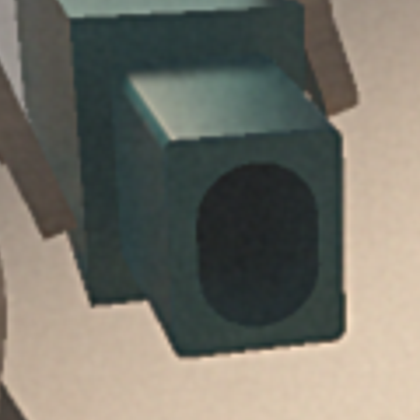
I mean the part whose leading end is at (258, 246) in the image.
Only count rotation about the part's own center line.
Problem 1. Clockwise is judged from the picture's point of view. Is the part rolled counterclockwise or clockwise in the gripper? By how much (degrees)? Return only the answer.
clockwise, 19.6°

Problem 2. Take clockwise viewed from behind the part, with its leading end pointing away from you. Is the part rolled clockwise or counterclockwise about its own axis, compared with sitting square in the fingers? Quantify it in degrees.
counterclockwise, 19.6°

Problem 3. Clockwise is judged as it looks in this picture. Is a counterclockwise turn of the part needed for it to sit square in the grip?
yes
